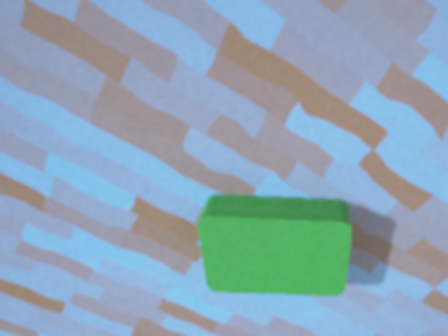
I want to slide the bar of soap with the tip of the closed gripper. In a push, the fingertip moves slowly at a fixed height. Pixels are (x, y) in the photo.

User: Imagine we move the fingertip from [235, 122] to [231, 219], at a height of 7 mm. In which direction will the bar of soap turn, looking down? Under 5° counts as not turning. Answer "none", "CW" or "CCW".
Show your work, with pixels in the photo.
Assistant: In the photo, it goes mostly down.
The center of mass is at [277, 246].
The push's line passes left of the center of mass.
Pushing down, left of the center of mass, turns it counterclockwise.
Answer: CCW
